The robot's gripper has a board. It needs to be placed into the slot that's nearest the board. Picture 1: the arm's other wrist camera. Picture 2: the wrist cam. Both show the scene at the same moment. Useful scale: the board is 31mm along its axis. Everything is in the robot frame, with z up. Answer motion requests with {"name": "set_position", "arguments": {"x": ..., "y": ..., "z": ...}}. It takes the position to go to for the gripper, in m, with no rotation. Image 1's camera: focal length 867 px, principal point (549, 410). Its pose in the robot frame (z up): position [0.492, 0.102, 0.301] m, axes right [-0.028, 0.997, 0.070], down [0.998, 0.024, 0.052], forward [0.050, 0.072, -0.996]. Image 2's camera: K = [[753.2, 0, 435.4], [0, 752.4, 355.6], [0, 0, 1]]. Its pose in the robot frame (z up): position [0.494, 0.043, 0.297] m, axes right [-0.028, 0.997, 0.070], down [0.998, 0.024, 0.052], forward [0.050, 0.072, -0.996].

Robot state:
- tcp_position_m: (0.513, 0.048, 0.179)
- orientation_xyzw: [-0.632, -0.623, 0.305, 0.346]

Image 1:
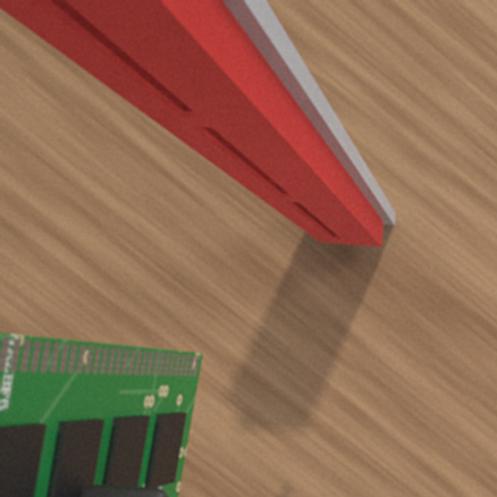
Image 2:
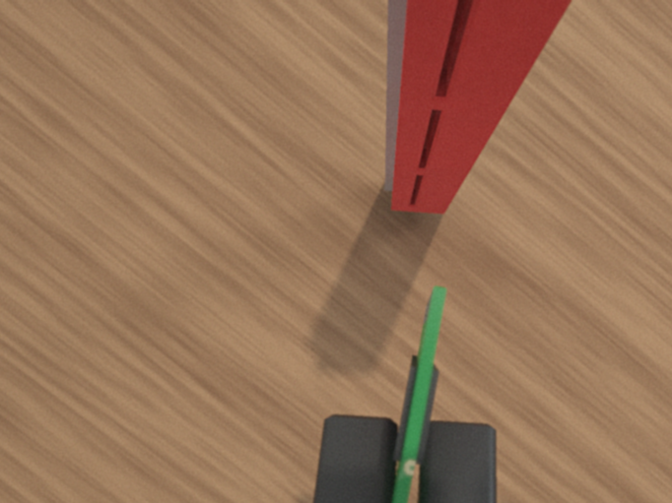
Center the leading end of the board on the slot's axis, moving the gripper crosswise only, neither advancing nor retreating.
{"name": "set_position", "arguments": {"x": 0.513, "y": 0.048, "z": 0.186}}
